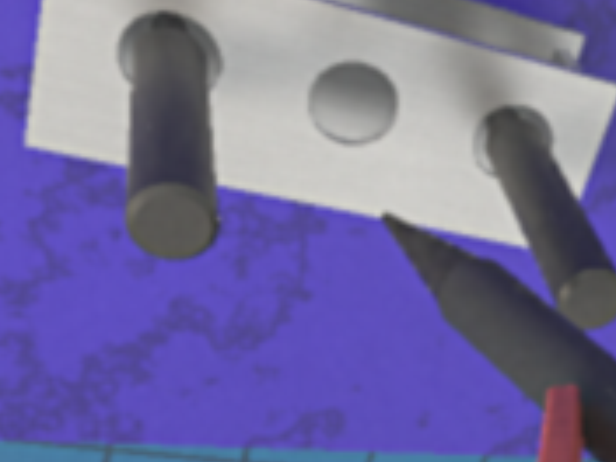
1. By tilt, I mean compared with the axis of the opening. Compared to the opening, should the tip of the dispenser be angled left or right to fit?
Right.
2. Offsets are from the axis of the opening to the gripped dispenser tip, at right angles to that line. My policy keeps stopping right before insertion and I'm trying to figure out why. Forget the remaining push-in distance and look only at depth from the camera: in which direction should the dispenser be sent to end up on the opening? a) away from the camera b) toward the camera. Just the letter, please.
b
